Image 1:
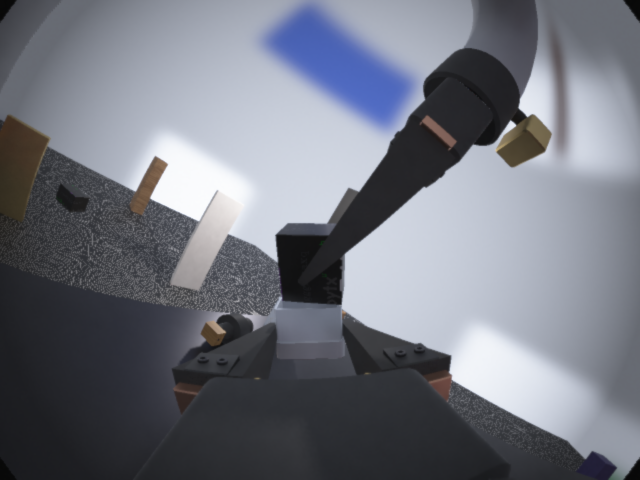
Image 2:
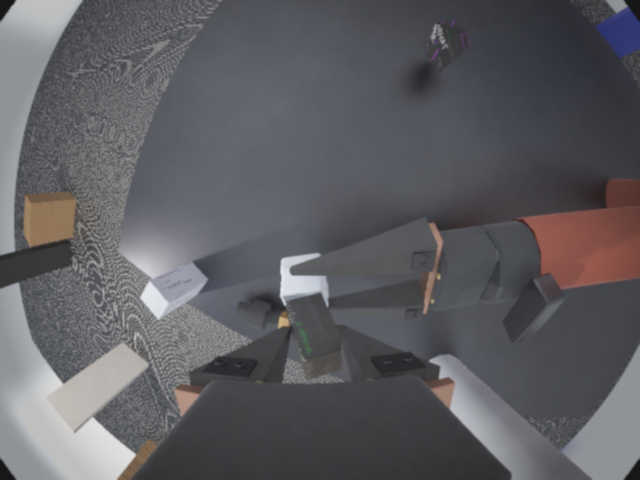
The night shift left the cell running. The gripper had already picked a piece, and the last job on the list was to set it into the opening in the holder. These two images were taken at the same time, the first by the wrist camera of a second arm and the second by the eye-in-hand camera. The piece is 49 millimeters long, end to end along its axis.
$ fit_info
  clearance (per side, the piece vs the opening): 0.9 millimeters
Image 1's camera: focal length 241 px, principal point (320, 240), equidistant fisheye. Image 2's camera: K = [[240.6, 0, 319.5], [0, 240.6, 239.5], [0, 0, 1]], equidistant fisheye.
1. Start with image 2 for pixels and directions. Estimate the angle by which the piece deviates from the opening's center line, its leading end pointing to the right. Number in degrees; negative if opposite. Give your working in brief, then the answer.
Leading end at (304, 312)
30 mm back along its center line: (316, 343)
If it were straight, that would be at (304, 346)
The difference has a component of 11.5 px to the right
At about 1.39 px/mm, that's 11.5 / 1.39 = 8.3 mm
Its tail end leans asin(8.3 / 30) = 16° that way, so its leading end points to the left
Answer: -16
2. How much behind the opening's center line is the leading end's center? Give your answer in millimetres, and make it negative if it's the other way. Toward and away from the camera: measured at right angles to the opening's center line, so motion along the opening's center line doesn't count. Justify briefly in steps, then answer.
Image 2: leading end at (304, 312), opening at (306, 308)
Image 1: leading end at (314, 293), opening at (308, 301)
Let g be the gap along the axis, d the offset away from image 2's camera, and s the offset to the right in image 2
s ≈ -1.8 mm
In image 2 it looks 2.8 mm out along the axis: 0.84 g + 0.54 d = 2.8
In image 1 it looks 4.8 mm across the axis (right is positive): -0.97 d - 0.25 s = 4.8
Solving: g = 6.2 mm, d = -4.5 mm
Answer: -4.5
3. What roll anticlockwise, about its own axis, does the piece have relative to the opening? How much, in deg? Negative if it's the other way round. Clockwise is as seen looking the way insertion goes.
-10
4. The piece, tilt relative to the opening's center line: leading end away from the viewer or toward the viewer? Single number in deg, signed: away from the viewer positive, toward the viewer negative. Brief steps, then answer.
Leading end at (304, 312)
30 mm back along its center line: (316, 343)
If it were straight, that would be at (304, 346)
The difference has a component of 1.0 px toward the viewer
At about 0.54 px/mm, that's 1.0 / 0.54 = 1.9 mm
Its tail end leans asin(1.9 / 30) = 4° that way, so its leading end points away from the viewer
Answer: 4
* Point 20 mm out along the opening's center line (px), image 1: (307, 275)
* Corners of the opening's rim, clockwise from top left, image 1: (282, 297), (336, 295), (339, 306), (276, 308)
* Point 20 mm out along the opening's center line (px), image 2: (306, 329)
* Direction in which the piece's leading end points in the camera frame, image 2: [-0.32, -0.59, 0.74]
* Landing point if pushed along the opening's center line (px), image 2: (304, 305)
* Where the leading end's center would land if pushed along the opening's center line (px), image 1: (315, 301)
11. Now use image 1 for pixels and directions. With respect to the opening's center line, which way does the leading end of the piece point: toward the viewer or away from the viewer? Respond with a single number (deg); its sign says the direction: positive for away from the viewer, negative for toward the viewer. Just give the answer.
16
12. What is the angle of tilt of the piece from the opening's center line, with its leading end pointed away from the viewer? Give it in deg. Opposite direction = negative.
16
